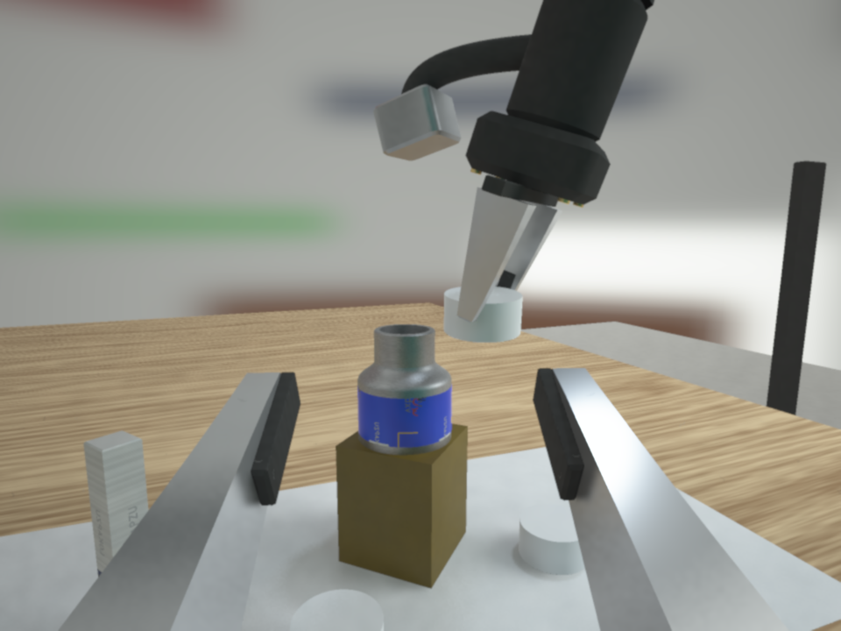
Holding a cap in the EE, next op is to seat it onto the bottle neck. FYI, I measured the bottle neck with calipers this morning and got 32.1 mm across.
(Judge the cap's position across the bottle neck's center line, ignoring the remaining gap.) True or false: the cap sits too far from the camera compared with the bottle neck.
False
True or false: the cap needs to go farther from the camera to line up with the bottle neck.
True
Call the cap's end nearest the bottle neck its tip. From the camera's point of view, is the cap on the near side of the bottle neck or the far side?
The near side.
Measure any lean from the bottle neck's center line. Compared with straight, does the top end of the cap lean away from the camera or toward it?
toward
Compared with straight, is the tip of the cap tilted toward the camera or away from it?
The tip is tilted 6° away from the camera.
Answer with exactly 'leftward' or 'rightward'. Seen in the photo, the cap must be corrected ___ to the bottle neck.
leftward
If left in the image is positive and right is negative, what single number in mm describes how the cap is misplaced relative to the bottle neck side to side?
-39.1 mm
